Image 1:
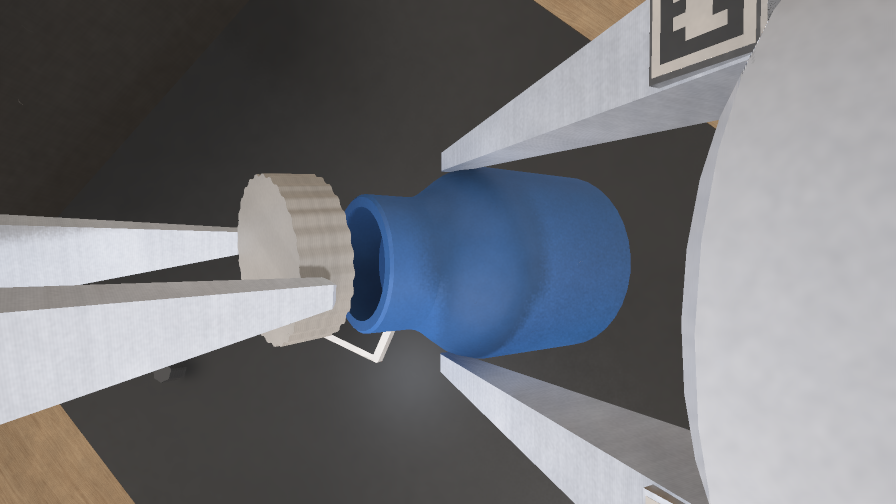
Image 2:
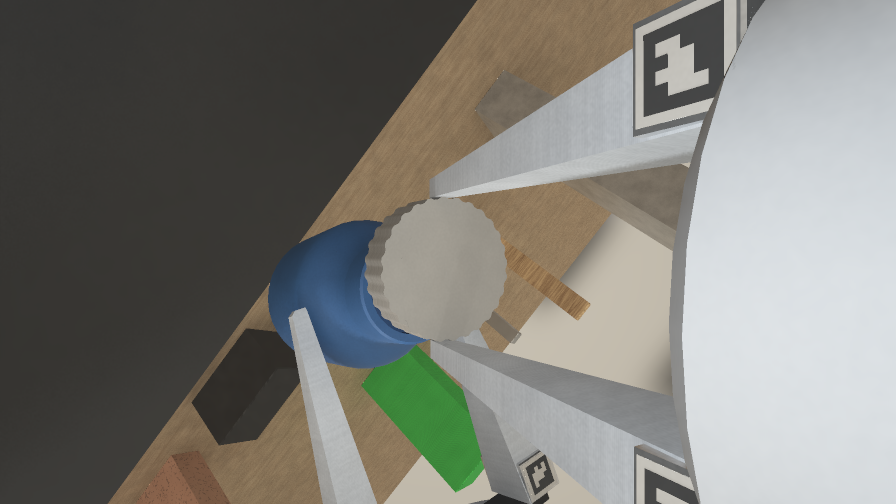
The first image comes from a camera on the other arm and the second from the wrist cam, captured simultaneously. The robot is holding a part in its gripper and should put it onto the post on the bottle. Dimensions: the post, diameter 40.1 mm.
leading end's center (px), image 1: (314, 255)
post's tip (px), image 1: (359, 263)
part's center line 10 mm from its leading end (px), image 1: (279, 259)
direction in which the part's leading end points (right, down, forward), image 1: [0.77, -0.10, 0.64]
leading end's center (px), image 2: (428, 267)
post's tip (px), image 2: (412, 288)
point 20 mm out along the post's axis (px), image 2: (442, 284)
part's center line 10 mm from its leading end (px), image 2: (442, 268)
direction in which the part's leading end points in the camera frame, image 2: [-0.49, -0.01, 0.87]
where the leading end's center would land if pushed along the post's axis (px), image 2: (412, 270)
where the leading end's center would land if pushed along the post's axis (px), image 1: (351, 255)
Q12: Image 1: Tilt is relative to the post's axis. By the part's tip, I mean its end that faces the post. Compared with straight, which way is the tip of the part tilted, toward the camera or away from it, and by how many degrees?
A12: Away from the camera, 6°
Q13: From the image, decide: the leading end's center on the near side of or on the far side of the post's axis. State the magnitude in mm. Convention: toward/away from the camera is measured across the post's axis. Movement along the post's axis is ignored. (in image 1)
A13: far side, 6.0 mm
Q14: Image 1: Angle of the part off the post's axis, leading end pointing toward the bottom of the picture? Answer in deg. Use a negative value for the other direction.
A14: -6
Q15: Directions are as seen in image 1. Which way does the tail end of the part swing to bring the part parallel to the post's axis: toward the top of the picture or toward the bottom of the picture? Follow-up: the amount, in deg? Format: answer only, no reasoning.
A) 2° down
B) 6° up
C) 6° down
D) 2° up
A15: B
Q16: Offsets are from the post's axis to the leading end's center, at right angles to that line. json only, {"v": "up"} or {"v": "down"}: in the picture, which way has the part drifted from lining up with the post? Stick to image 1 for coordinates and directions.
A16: {"v": "up"}
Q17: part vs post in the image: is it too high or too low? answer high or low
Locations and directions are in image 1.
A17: high
